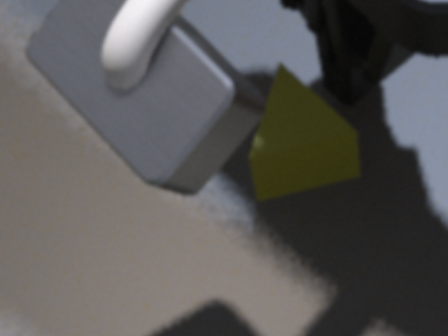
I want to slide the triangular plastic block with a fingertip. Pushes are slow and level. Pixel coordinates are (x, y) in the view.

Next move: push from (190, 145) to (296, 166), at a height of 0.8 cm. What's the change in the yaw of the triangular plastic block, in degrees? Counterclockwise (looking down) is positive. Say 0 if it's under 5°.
58
